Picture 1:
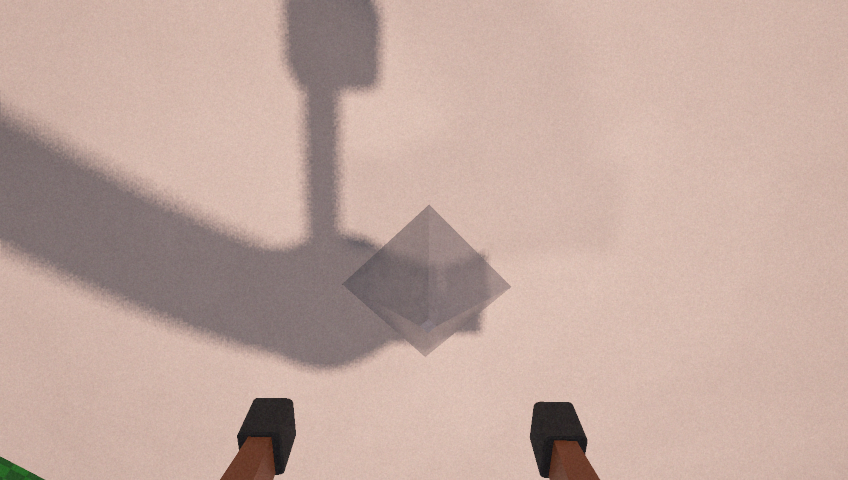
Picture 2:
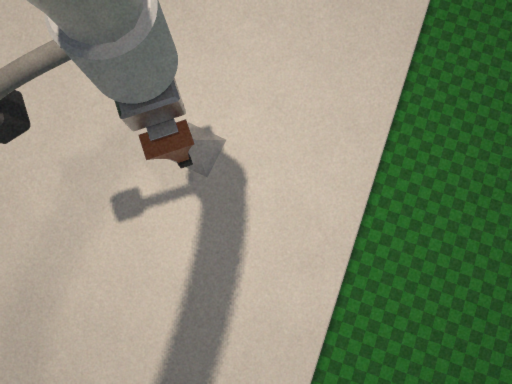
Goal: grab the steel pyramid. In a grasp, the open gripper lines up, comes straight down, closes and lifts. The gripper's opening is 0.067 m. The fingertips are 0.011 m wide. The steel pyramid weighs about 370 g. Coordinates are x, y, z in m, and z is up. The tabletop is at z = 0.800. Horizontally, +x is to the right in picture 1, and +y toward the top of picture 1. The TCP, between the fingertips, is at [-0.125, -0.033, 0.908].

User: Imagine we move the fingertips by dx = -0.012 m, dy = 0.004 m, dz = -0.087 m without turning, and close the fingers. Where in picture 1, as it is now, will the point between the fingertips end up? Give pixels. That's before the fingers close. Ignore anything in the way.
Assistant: [388, 274]

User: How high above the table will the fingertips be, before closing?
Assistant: 0.020 m

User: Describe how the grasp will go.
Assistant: It slips out of the fingers as they lift.

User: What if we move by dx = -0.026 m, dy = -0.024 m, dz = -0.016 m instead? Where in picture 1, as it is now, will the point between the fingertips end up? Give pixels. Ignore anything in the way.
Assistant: [337, 442]
